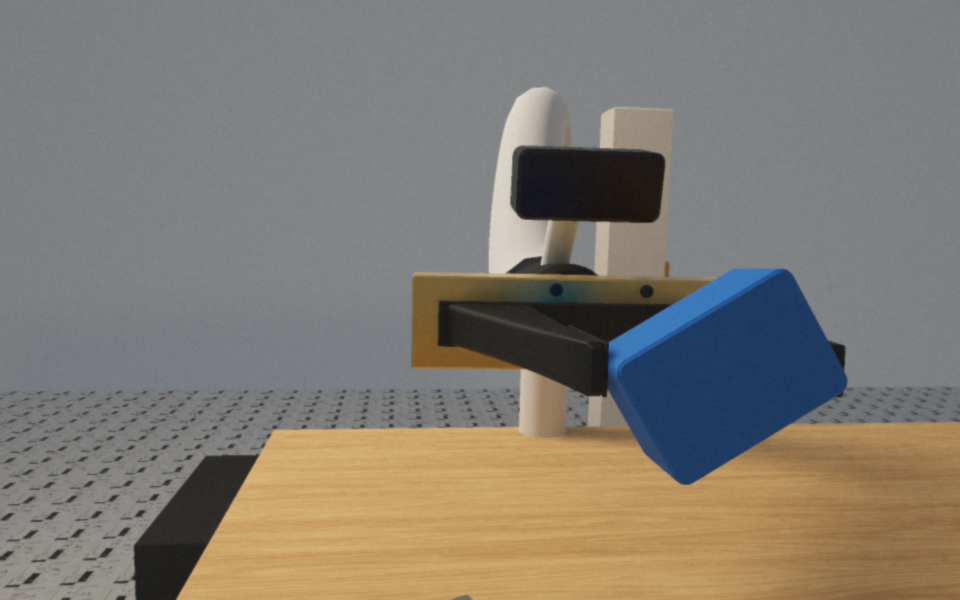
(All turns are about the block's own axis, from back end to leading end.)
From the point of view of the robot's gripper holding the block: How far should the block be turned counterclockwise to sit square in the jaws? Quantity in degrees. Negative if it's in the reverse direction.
31
